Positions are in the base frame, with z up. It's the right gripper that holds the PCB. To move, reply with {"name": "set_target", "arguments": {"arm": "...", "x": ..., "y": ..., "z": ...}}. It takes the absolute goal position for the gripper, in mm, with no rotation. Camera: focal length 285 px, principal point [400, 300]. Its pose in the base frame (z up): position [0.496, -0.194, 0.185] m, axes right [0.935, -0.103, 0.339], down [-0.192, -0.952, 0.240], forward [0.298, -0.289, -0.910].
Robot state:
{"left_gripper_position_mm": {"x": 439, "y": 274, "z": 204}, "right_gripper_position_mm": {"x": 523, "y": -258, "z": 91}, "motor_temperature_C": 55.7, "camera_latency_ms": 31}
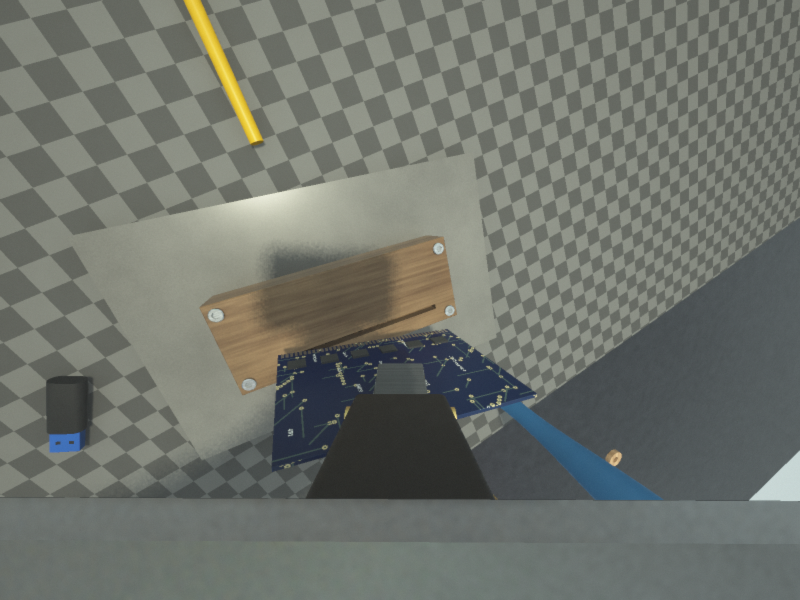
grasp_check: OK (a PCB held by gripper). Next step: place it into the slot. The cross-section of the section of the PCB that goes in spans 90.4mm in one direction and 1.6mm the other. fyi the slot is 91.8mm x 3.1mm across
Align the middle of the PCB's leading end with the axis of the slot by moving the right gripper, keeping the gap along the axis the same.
{"name": "set_target", "arguments": {"arm": "right", "x": 523, "y": -258, "z": 91}}

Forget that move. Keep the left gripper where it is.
{"name": "set_target", "arguments": {"arm": "left", "x": 439, "y": 274, "z": 204}}
